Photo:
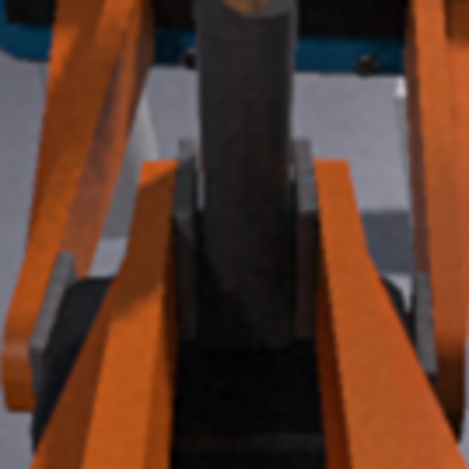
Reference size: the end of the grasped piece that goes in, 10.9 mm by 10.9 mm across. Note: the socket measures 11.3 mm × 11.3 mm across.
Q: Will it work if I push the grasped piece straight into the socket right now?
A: Yes. It's lined up and straight, so slide it straight in.
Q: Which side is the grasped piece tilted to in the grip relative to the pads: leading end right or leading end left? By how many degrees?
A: 0°
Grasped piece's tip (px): (245, 321)
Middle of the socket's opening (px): (245, 324)
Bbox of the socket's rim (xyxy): [196, 295, 296, 354]
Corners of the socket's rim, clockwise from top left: (199, 296), (292, 295), (296, 354), (196, 354)
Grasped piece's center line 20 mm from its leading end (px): (245, 171)
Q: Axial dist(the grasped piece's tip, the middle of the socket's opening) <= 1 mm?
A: Yes
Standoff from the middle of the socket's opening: 0 mm
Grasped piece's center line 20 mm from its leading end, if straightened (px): (244, 172)
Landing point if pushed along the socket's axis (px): (245, 324)
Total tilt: 0°
